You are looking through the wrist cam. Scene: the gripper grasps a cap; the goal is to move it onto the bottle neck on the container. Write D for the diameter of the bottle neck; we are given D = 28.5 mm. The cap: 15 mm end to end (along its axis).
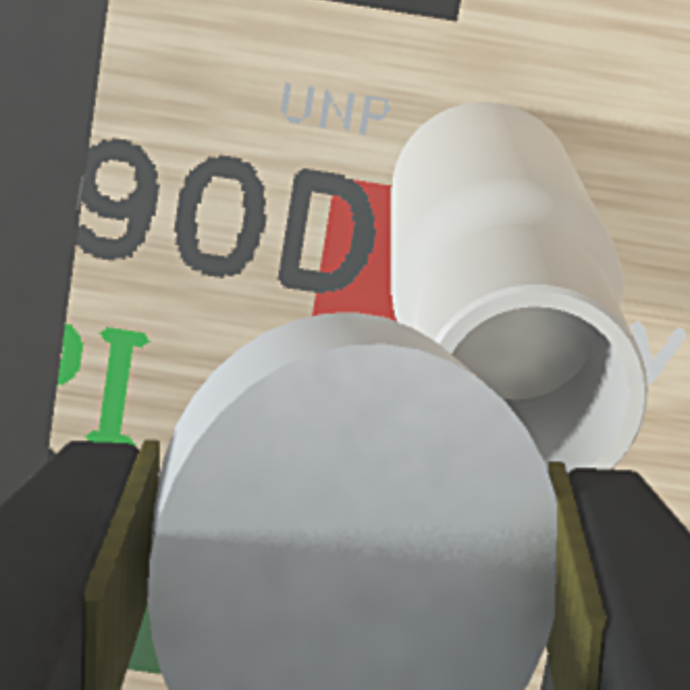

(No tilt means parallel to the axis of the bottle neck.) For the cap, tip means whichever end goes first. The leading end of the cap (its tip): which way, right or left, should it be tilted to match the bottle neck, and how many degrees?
Right, 13°
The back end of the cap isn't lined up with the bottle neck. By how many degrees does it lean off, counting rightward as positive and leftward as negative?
+13°
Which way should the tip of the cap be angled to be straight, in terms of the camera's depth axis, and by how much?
Toward the camera, 16°
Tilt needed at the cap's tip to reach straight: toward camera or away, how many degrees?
Toward, 16°
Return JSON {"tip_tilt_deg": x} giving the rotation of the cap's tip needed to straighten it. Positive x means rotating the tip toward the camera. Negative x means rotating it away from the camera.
{"tip_tilt_deg": 16}
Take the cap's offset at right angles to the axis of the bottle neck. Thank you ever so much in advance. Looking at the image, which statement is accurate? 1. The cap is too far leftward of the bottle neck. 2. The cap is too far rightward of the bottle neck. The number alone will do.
1
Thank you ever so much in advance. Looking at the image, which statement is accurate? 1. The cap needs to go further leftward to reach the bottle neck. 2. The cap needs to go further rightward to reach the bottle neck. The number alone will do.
2
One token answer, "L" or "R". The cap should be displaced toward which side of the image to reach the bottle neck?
R
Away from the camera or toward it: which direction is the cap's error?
Toward the camera.
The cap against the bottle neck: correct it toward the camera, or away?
away
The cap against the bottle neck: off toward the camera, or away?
toward the camera
